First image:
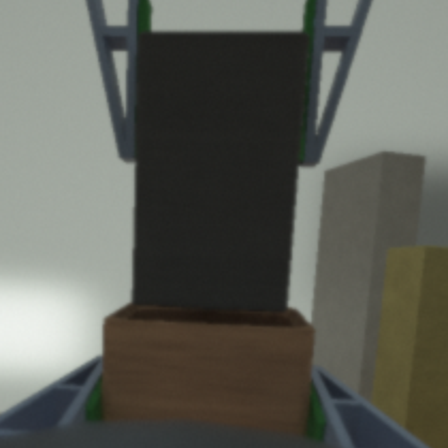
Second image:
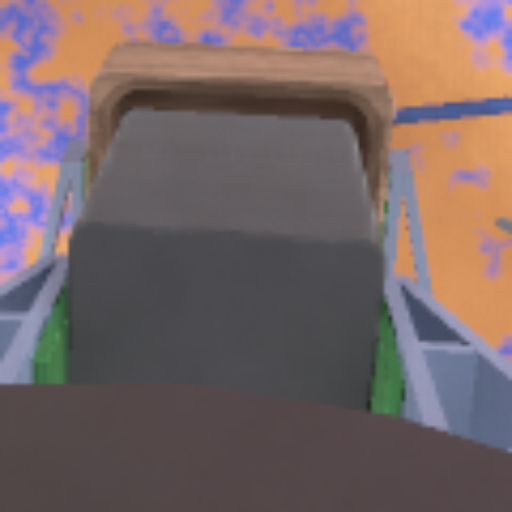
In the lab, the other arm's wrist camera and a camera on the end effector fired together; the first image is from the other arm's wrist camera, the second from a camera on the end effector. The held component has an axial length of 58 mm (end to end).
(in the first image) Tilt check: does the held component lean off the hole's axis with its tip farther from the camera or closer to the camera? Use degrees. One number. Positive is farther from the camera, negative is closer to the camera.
1

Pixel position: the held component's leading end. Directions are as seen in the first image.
[210, 301]

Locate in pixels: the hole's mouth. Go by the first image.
[210, 312]

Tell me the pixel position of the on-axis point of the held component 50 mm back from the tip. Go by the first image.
[222, 89]

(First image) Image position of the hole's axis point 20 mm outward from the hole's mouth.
[215, 232]

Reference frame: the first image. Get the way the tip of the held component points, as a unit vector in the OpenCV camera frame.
[-0.03, 0.97, 0.22]

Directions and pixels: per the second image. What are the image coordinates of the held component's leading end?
[230, 225]

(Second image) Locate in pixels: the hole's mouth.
[232, 223]

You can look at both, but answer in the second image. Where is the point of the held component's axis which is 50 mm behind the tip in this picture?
[219, 350]

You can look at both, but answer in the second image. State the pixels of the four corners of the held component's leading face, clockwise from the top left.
[123, 110], [353, 122], [333, 335], [117, 320]

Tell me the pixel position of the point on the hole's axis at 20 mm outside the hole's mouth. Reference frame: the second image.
[228, 263]

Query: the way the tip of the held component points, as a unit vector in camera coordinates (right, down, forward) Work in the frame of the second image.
[0.12, -0.35, 0.93]

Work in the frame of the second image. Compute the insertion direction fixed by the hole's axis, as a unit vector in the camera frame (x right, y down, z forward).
[0.12, -0.34, 0.93]

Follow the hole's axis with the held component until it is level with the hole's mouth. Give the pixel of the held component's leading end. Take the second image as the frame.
[231, 219]

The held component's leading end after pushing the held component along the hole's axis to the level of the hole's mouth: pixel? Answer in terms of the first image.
[210, 312]
